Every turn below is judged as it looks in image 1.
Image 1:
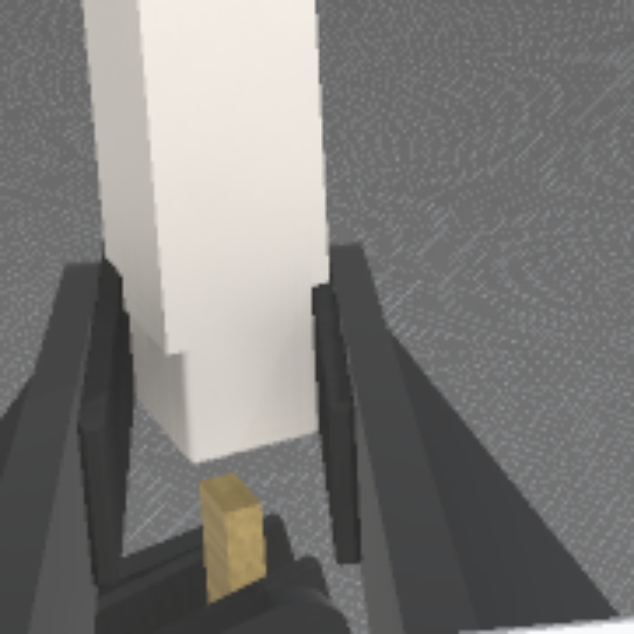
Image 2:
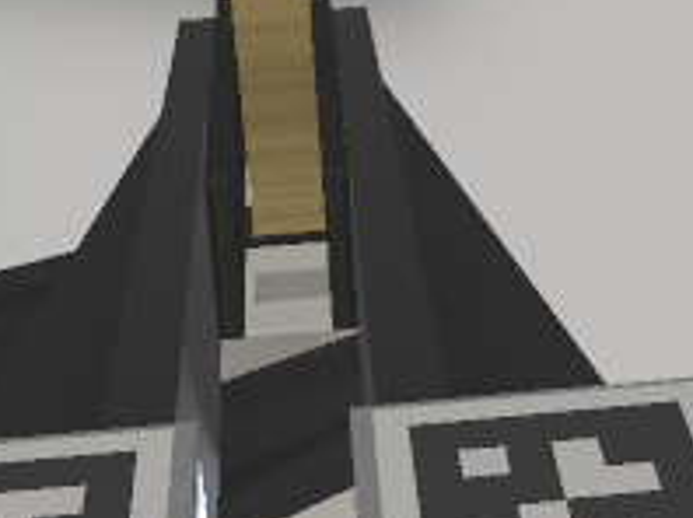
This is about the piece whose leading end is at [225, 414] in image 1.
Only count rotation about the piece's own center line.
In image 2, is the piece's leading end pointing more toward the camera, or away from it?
Toward
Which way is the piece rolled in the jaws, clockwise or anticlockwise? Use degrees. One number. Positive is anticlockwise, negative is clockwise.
21
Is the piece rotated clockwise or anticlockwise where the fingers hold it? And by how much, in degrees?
Anticlockwise, 21 deg
